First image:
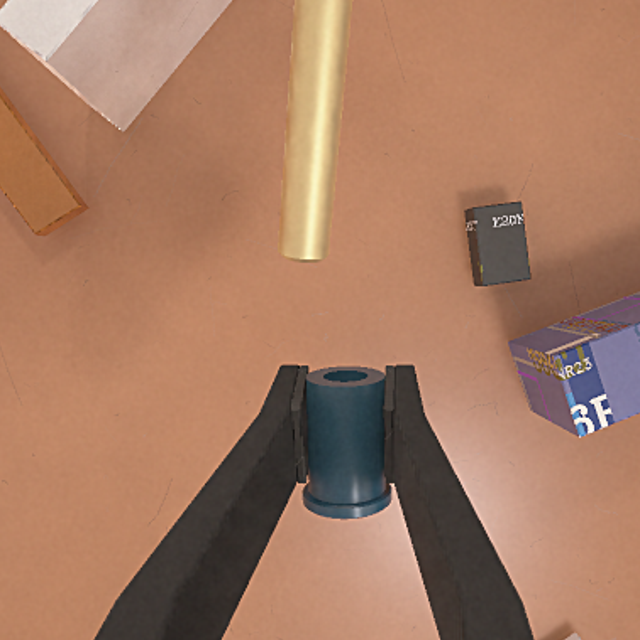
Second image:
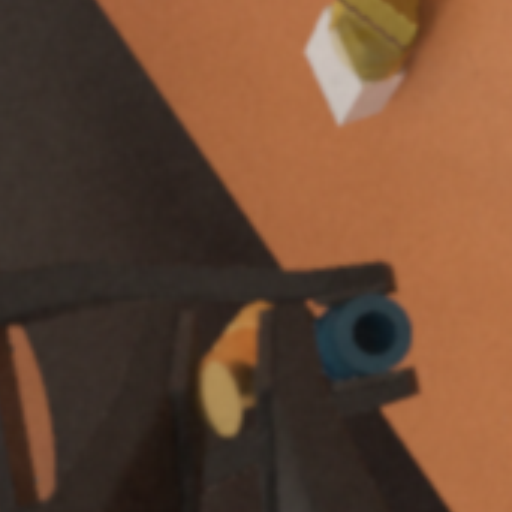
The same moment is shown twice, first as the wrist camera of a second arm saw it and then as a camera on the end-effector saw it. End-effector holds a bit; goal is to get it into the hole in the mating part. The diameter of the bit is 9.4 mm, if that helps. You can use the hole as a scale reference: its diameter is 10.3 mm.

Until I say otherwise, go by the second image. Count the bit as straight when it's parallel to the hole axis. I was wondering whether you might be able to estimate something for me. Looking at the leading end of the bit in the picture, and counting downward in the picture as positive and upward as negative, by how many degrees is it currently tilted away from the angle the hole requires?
-9.1°
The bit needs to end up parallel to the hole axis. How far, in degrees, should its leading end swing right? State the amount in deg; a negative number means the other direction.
-8.0
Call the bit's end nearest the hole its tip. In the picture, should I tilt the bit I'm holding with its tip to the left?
Yes
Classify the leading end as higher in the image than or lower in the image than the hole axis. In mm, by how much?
Lower, 1 mm
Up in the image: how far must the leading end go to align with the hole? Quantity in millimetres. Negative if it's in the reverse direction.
1
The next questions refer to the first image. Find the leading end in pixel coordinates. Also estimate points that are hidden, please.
(303, 256)
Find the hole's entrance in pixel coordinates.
(345, 375)
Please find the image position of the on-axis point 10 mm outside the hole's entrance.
(345, 333)
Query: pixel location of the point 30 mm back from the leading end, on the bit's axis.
(316, 88)
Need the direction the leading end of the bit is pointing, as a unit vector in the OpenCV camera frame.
[-0.12, 0.93, 0.36]
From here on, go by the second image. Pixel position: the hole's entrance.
(374, 333)
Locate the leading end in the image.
(260, 325)
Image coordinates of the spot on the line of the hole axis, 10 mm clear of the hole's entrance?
(382, 330)
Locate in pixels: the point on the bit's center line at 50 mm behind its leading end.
(246, 351)
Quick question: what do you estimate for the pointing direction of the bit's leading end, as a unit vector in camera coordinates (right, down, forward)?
[-0.01, 0.00, 1.00]
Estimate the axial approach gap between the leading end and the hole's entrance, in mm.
30 mm
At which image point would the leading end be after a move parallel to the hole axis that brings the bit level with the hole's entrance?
(247, 335)
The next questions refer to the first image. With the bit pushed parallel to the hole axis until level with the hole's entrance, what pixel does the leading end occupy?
(307, 414)
